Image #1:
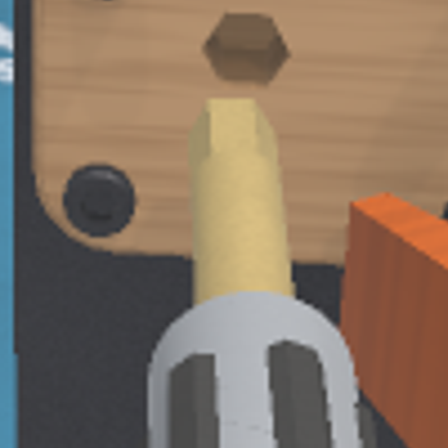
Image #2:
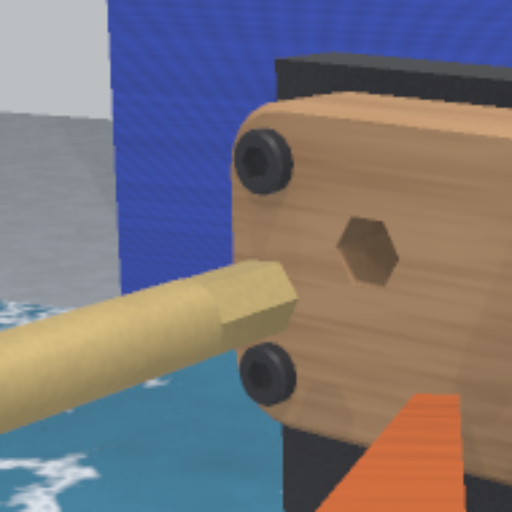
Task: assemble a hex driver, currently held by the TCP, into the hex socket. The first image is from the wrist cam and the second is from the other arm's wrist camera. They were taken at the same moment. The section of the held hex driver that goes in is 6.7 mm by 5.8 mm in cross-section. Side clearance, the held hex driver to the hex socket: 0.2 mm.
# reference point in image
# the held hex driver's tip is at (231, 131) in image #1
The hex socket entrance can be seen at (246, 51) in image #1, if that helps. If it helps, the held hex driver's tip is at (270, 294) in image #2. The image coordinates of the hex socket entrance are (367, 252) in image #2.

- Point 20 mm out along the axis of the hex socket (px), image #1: (246, 160)
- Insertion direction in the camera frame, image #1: [-0.02, -0.64, 0.77]
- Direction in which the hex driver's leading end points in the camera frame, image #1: [-0.06, -0.64, 0.77]
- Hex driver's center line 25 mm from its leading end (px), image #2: (45, 367)
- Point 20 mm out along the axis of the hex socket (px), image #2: (211, 298)
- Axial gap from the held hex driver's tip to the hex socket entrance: 12 mm
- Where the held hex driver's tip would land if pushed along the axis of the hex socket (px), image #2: (358, 267)
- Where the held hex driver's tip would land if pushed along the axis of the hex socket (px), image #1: (232, 68)
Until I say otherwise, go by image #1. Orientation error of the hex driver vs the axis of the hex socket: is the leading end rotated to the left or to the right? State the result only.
Left
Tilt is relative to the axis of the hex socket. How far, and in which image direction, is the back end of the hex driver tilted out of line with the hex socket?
2.3° to the right
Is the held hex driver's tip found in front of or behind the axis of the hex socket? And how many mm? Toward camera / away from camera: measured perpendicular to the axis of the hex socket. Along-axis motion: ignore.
Behind, 1 mm
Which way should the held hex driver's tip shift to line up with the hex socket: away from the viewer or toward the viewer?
Toward
